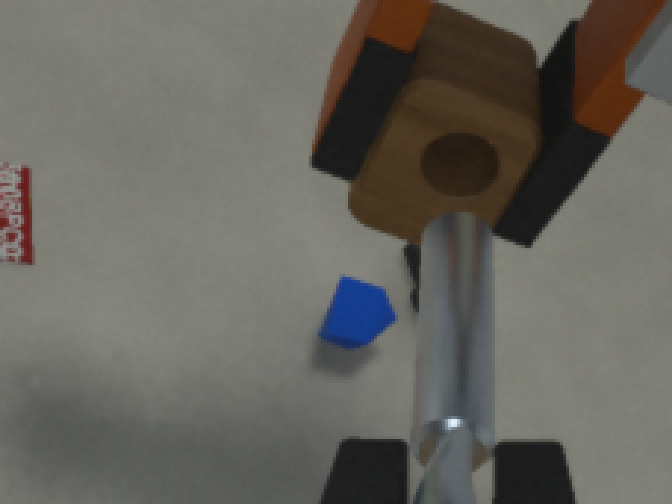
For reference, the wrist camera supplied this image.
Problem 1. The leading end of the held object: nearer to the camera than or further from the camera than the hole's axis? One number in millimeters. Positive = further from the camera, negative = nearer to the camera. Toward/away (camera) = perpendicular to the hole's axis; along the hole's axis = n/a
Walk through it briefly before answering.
Leading end at [458, 236], hole at [460, 167]
Gap along the axis ≈ 17.2 mm
Pushed straight in, it lands at [460, 163]
Its miss has a component of 4.0 px nearer to the camera
Scale that way ≈ 5.55 px/mm
Offset = 4.0 / 5.55 = 0.7 mm
Answer: -0.7
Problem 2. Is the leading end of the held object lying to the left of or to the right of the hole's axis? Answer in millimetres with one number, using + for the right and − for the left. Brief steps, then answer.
Leading end at [458, 236], hole at [460, 167]
Gap along the axis ≈ 17.2 mm
Pushed straight in, it lands at [460, 163]
Its miss has a component of 0.1 px to the right
Scale that way ≈ 6.64 px/mm
Offset = 0.1 / 6.64 = 0.0 mm
Answer: 0.0
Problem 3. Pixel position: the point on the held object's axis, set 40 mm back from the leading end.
[452, 459]
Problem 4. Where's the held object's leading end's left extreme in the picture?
[429, 235]
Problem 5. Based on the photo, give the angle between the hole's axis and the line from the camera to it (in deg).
35°
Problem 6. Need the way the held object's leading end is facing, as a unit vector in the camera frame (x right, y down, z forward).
[0.04, -0.74, 0.67]
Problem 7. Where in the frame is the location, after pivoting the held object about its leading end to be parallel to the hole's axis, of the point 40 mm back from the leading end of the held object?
[452, 460]
